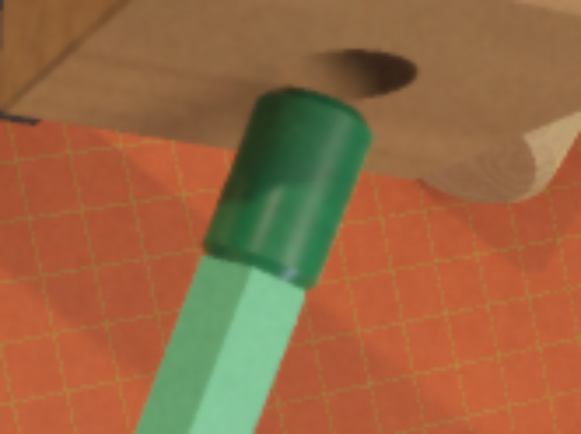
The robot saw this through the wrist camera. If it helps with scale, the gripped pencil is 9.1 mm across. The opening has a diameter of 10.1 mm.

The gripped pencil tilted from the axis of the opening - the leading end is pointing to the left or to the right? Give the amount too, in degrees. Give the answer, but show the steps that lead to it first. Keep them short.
Leading end at x=319, y=107
20 mm back along its center line: x=222, y=361
If it were straight, that would be at x=312, y=375
The difference has a component of 90.7 px to the left
At about 13.77 px/mm, that's 90.7 / 13.77 = 6.6 mm
Its back end leans asin(6.6 / 20) = 19° that way, so its leading end points to the right
So: 19 deg right
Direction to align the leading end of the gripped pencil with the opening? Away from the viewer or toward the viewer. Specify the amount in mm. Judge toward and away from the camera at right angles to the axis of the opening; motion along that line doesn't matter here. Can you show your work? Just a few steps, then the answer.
Leading end at x=319, y=107, opening at x=345, y=76
Gap along the axis ≈ 1.3 mm
Pushed straight in, it lands at x=319, y=89
Its miss has a component of 12.4 px away from the viewer
Scale that way ≈ 4.88 px/mm
Offset = 12.4 / 4.88 = 2.5 mm
So: 2.5 mm toward
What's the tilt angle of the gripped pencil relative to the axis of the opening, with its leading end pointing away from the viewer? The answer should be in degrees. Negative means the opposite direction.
-2
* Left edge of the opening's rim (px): x=274, y=78
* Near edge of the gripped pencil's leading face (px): x=318, y=91
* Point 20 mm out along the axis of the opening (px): x=338, y=351
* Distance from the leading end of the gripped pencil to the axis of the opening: 3.1 mm
